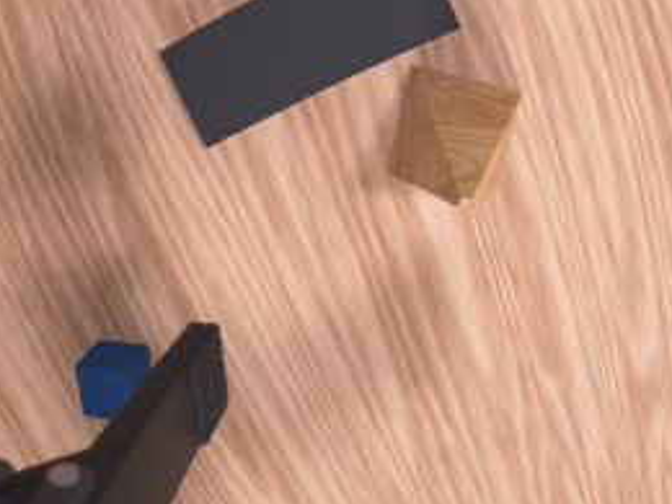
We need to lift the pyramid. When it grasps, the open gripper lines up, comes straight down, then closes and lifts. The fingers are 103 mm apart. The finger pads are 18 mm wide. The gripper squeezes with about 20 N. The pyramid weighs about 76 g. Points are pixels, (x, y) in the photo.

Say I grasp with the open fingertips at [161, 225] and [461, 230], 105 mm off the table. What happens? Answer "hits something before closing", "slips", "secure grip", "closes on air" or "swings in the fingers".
hits something before closing
